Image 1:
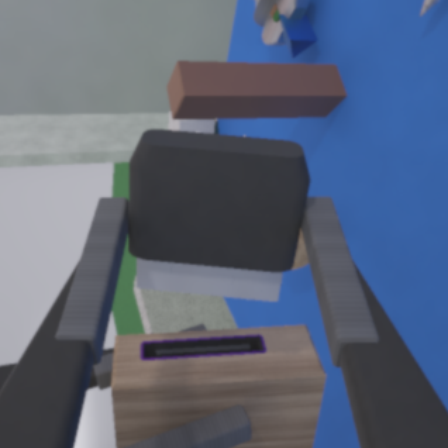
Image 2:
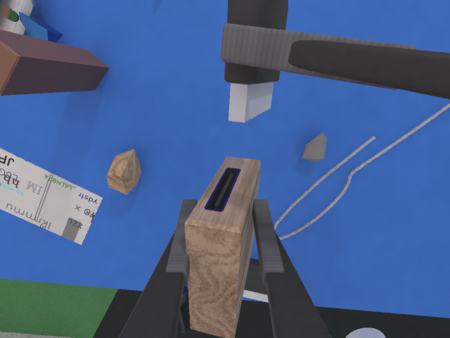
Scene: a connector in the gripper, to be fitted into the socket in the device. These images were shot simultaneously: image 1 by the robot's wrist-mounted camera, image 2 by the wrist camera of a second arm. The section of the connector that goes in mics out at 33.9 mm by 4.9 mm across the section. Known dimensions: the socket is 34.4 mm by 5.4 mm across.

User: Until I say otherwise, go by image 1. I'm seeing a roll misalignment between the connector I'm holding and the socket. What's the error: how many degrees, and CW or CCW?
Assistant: 9° CW

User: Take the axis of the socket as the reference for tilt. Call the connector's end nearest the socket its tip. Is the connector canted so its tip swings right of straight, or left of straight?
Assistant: Left

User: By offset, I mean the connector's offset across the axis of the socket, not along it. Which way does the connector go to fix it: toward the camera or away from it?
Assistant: Away from the camera, 9.2 mm.

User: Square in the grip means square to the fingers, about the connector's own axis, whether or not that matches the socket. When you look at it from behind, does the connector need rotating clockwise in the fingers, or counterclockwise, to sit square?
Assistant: counterclockwise

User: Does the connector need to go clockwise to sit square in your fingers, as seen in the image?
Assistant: No

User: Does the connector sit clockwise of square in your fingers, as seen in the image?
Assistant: Yes
